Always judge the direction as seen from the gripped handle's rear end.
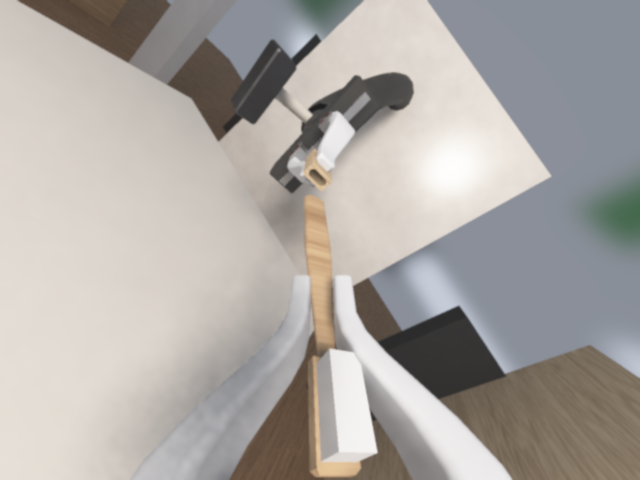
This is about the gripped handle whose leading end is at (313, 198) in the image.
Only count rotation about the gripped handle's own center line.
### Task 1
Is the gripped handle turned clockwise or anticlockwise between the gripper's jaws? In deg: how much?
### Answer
clockwise, 24°
